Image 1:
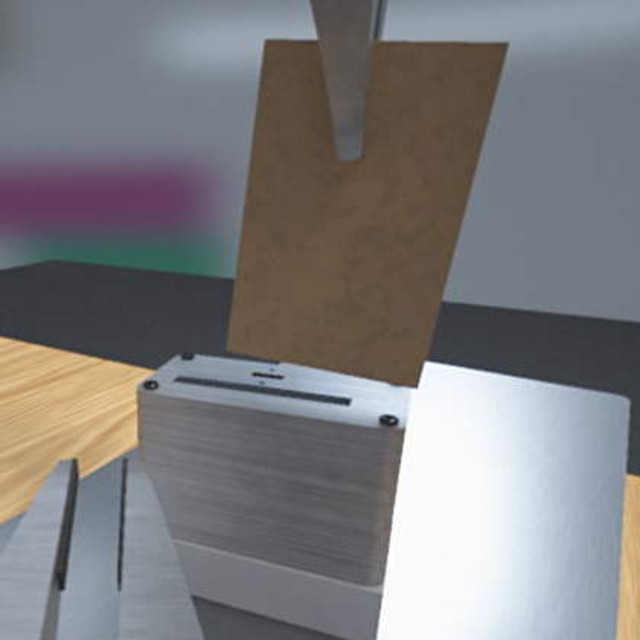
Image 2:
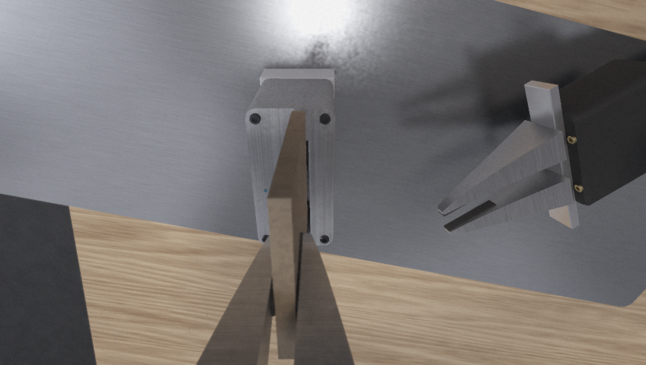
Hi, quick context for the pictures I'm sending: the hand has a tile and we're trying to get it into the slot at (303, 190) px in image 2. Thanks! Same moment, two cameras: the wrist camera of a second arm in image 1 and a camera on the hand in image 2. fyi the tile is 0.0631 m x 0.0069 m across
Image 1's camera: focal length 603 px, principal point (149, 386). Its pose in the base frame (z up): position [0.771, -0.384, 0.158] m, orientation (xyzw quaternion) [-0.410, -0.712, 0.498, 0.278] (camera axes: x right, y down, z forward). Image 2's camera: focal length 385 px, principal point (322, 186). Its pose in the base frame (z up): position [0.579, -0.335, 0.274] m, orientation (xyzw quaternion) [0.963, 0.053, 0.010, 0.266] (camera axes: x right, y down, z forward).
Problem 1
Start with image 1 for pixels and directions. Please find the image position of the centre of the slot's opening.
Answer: (257, 389)
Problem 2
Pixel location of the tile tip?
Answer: (318, 366)
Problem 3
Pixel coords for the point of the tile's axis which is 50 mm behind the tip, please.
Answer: (347, 213)
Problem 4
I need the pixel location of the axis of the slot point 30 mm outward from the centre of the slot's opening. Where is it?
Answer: (261, 306)
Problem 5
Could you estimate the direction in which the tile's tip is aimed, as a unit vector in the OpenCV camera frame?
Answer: [-0.07, 0.92, 0.39]
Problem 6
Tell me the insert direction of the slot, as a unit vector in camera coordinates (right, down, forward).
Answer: [0.01, 0.94, 0.35]
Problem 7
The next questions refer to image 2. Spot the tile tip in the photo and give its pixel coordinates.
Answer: (300, 168)
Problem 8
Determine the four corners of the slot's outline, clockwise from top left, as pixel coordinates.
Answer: (295, 141), (308, 141), (310, 233), (298, 233)
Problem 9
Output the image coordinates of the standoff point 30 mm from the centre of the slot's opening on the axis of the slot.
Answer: (300, 220)
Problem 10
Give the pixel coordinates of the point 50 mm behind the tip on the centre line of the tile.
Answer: (293, 215)
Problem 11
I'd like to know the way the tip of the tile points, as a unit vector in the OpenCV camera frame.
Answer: [0.00, -0.43, 0.90]
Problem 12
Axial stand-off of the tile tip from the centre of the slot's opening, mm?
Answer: 11 mm
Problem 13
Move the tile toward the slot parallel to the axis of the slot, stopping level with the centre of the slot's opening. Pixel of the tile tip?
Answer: (301, 159)
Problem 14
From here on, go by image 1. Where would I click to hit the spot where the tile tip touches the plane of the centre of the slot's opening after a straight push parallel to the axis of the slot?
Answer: (315, 396)
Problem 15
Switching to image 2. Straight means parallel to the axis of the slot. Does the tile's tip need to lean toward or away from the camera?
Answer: It needs to lean toward the camera.
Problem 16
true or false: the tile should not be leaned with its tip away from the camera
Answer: true
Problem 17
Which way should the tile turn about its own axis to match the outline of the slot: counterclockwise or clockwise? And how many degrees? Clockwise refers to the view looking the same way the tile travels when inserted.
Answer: 0°
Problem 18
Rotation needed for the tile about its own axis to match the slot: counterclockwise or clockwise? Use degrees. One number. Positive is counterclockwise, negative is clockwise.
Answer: 0
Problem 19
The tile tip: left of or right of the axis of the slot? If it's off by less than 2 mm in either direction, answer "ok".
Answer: left
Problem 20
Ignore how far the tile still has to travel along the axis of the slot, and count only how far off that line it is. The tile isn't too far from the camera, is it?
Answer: No, it isn't.
